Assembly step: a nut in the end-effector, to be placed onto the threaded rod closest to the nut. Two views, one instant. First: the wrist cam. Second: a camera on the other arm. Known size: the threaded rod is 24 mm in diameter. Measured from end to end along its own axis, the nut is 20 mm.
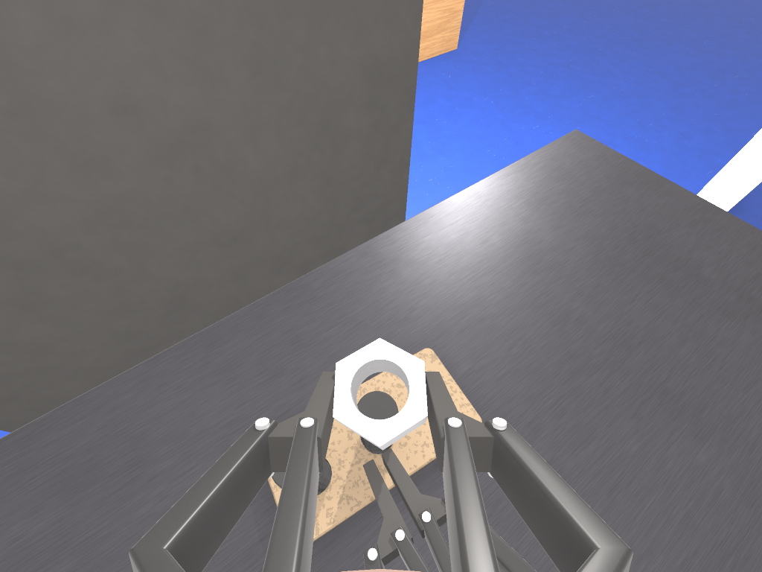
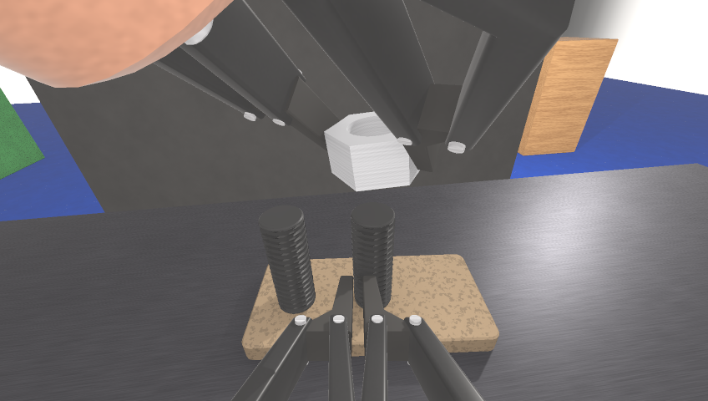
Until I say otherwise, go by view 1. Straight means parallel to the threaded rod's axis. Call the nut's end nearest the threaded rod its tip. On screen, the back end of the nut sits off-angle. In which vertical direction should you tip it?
Up

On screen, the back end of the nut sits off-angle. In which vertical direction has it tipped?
Down

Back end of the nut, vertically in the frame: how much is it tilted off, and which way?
5°, down

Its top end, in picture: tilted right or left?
left

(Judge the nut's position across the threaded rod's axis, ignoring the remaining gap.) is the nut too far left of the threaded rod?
no

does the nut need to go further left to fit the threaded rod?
yes

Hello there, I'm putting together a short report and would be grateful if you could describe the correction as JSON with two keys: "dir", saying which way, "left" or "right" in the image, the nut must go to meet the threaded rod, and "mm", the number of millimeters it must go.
{"dir": "left", "mm": 2.9}
